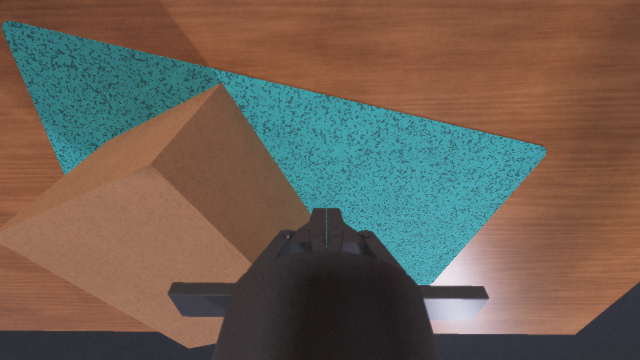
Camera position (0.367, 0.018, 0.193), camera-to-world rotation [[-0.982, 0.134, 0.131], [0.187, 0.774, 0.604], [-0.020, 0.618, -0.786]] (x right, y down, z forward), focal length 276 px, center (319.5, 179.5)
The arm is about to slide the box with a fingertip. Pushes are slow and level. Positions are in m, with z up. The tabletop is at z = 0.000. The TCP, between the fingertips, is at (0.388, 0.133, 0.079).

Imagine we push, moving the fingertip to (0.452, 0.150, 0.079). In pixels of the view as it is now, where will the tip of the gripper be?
(234, 245)

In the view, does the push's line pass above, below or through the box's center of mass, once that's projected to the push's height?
Through it

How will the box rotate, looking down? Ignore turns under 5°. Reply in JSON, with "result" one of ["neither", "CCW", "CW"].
{"result": "neither"}

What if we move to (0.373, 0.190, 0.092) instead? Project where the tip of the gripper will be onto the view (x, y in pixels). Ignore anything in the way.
(362, 287)

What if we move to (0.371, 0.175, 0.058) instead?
(358, 232)

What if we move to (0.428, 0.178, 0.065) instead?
(283, 251)

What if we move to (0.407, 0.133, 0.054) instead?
(298, 192)

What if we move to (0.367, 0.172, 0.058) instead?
(364, 229)

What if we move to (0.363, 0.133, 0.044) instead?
(362, 174)

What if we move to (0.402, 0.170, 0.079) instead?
(315, 256)
